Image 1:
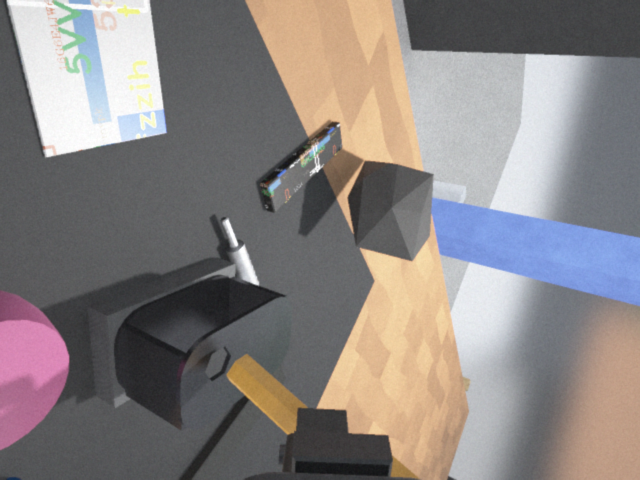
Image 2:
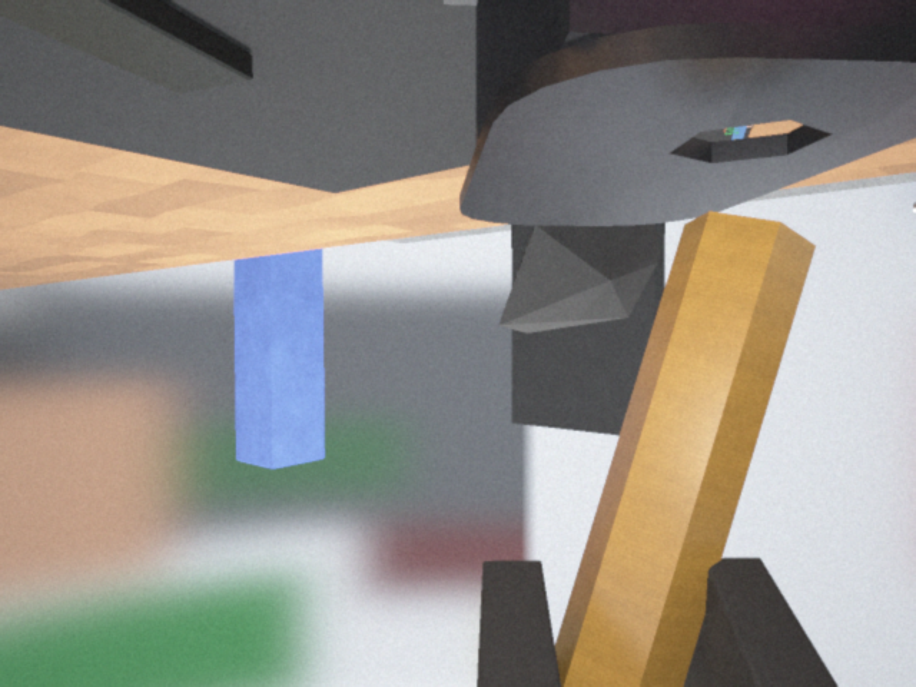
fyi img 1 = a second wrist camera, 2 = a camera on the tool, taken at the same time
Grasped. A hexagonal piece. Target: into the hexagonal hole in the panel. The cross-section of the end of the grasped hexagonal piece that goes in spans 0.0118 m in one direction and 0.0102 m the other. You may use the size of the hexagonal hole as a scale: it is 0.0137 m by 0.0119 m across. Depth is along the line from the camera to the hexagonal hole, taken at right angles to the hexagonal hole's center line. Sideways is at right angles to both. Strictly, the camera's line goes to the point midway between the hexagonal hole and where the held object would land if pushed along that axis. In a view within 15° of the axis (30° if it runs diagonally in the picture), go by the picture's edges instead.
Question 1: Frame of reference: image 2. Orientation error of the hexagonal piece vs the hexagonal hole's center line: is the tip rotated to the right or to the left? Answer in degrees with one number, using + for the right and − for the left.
15
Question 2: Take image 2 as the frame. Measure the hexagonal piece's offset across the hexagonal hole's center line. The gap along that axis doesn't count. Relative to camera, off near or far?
Far
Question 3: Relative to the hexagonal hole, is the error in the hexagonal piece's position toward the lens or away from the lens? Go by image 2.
Away from the lens
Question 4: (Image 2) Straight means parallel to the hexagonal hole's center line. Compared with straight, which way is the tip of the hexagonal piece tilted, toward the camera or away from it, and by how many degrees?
Away from the camera, 10°
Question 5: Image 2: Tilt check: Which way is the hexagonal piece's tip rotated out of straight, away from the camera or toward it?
The tip is rotated 10° away from the camera.
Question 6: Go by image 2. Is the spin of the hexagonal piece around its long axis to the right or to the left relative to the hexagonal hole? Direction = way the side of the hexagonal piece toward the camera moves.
left
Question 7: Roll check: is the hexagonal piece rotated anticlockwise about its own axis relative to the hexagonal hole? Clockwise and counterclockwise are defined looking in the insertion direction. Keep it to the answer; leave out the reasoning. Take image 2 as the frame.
yes
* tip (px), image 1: (238, 367)
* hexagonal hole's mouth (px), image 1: (218, 363)
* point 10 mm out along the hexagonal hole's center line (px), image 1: (238, 373)
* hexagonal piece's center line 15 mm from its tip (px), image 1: (267, 393)
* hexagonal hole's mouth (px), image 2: (746, 144)
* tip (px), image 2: (747, 234)
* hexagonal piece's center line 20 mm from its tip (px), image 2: (685, 435)
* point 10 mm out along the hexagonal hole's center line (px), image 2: (745, 253)
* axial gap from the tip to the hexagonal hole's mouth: 8 mm
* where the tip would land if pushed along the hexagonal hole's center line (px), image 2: (747, 150)
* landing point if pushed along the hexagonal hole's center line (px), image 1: (222, 359)
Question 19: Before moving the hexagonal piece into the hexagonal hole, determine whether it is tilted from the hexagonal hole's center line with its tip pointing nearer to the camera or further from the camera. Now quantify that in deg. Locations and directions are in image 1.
nearer, 11°
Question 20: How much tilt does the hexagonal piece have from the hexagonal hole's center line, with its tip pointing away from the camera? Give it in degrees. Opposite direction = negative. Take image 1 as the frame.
-11
